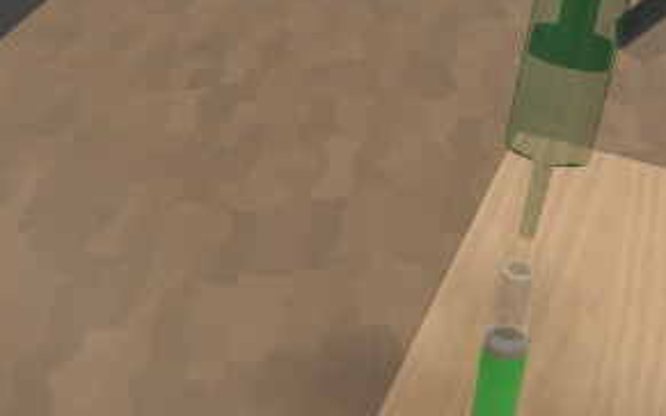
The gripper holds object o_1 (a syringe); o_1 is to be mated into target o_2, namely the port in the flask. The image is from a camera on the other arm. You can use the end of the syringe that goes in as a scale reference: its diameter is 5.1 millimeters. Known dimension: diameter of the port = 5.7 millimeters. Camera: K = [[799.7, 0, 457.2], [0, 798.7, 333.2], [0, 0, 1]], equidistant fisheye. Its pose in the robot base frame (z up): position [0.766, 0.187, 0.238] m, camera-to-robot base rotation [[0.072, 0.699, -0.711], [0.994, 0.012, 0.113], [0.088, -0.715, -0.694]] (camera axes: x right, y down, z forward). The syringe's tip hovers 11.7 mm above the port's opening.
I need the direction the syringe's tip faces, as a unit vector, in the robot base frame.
[0.17, -0.10, -0.98]
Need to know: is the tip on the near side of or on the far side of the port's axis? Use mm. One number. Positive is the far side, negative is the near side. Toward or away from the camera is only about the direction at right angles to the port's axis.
-1
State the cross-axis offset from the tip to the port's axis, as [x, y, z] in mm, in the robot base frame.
[-1.1, 0.0, 0.0]
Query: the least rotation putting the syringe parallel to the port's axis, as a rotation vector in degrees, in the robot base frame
[6, 10, 0]
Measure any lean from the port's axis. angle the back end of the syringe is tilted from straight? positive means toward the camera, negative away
-11°
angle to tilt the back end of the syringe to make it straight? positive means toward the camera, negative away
+11°
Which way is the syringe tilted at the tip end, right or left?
Left
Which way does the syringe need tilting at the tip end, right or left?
Right
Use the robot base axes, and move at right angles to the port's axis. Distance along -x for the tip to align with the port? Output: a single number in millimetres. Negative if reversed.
1
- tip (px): (526, 235)
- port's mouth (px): (519, 268)
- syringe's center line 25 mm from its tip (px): (548, 142)
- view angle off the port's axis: 51°
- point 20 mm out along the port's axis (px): (530, 206)
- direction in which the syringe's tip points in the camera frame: [-0.17, 0.82, 0.55]
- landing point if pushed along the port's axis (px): (520, 271)
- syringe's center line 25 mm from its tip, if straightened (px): (541, 150)
